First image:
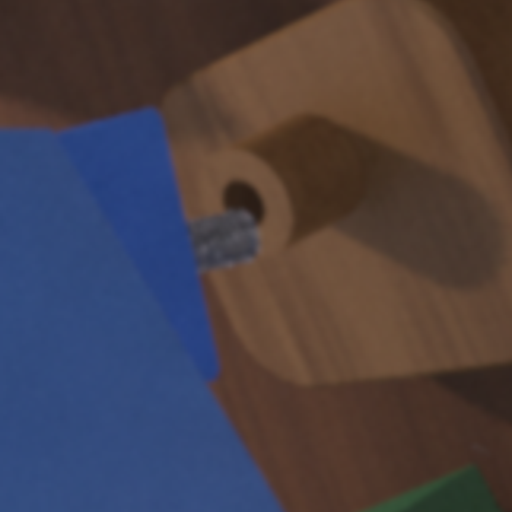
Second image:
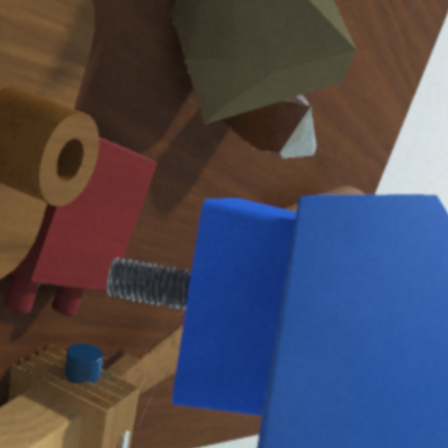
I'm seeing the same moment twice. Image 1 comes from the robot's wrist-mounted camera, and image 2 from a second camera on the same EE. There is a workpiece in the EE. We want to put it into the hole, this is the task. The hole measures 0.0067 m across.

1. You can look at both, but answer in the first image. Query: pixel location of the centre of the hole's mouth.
x=243, y=204
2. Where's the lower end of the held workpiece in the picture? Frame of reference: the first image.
x=245, y=236
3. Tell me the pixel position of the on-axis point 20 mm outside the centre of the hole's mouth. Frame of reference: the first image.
x=122, y=266
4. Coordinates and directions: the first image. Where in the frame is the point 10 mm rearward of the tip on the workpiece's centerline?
x=162, y=252
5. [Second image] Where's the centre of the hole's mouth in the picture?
x=70, y=160
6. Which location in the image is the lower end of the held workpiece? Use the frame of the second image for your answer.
x=112, y=276
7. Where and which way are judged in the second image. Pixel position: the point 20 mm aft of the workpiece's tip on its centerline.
x=245, y=301
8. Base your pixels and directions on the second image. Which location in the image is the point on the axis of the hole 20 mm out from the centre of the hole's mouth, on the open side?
x=182, y=203
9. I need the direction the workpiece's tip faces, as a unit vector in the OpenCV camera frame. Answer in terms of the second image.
[-0.97, -0.19, 0.17]
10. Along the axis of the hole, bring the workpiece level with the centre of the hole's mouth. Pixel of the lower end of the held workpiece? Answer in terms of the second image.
x=39, y=244
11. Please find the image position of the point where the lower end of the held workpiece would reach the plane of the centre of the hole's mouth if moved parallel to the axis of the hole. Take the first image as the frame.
x=330, y=191
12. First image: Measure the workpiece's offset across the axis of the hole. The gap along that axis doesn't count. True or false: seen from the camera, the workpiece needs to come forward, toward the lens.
False
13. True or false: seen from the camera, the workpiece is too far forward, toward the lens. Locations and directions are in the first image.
True
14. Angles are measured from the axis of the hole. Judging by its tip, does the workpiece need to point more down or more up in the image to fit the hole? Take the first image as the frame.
up
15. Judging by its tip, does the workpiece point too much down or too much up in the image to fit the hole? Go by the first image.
down
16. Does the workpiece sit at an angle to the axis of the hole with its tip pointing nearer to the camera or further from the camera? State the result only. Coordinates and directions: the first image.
Nearer
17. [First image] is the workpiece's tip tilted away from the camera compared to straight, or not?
no
